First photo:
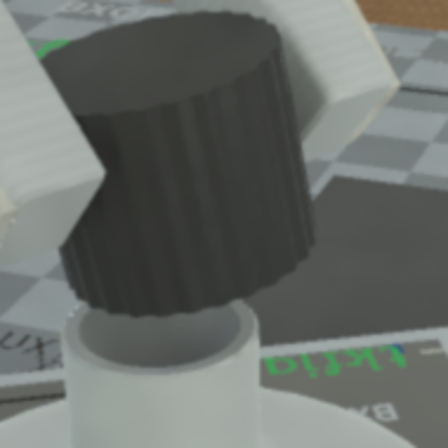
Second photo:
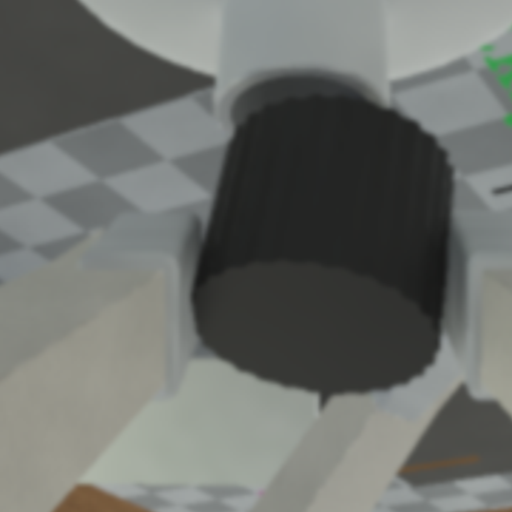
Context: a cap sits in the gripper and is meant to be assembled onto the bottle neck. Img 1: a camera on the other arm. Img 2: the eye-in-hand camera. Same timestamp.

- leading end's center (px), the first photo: (192, 252)
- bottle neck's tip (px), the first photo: (159, 326)
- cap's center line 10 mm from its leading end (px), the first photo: (170, 158)
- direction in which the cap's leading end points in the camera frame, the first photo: [0.17, 0.84, 0.51]
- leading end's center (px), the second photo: (339, 170)
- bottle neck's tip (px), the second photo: (301, 116)
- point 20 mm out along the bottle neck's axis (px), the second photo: (297, 282)
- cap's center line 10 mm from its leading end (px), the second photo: (326, 248)
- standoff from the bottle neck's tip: 0.7 cm
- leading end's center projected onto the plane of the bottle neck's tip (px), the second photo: (340, 118)
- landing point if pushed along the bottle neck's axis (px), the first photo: (195, 312)
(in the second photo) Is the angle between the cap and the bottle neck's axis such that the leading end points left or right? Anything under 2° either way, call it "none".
right
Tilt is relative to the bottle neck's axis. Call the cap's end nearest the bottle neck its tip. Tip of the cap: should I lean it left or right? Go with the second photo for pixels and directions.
Left.
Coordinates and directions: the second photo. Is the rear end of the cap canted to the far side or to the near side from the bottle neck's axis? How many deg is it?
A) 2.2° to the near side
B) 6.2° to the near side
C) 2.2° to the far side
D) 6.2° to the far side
B
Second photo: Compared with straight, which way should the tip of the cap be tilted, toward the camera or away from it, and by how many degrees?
Toward the camera, 6.2°
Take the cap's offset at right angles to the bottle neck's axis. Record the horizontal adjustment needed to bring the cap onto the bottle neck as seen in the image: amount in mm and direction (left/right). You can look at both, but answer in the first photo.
4 mm left
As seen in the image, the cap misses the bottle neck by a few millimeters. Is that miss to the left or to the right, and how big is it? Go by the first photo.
To the right, 4 mm
